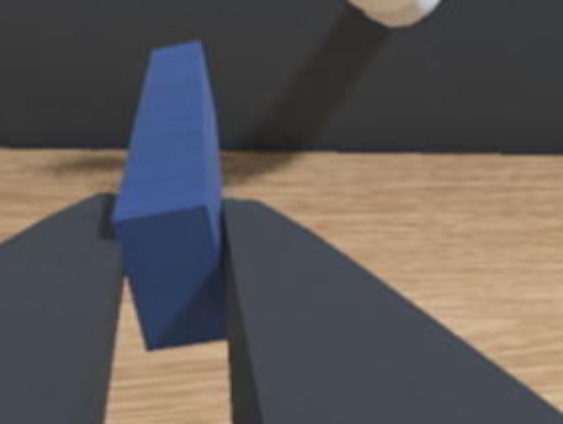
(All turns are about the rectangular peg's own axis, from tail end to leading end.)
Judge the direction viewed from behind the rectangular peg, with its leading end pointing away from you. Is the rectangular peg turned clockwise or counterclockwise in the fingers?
counterclockwise
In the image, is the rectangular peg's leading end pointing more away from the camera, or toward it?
away
